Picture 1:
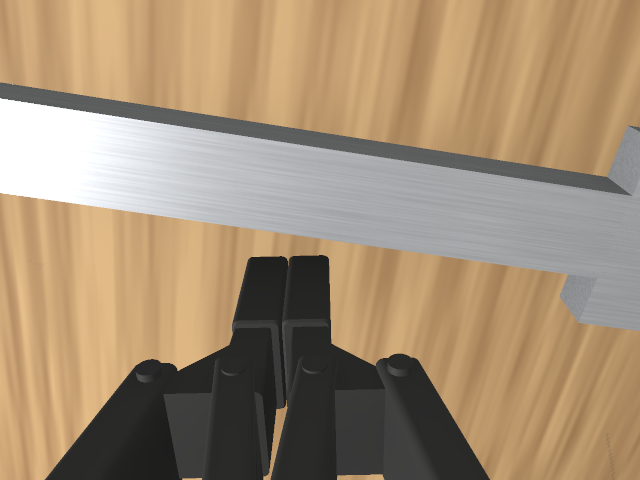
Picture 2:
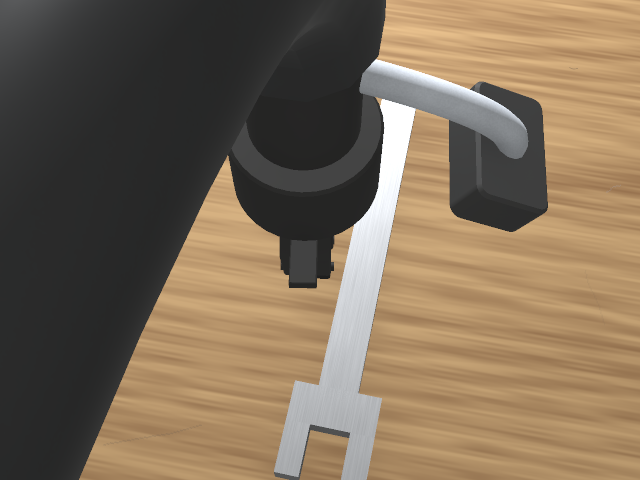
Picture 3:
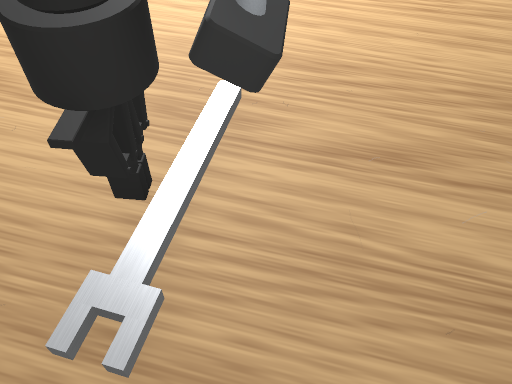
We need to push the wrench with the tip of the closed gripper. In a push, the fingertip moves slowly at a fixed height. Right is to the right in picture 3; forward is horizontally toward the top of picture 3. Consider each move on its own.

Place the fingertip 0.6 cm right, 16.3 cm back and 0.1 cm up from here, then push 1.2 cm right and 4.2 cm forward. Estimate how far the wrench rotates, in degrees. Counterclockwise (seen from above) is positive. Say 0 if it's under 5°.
0

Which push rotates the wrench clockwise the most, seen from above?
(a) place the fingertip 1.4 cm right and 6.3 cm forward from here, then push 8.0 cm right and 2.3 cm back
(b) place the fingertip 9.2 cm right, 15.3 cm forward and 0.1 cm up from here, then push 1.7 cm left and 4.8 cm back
(a)

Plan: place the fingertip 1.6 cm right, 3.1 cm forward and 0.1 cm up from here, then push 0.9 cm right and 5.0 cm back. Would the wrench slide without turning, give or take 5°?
Yes.
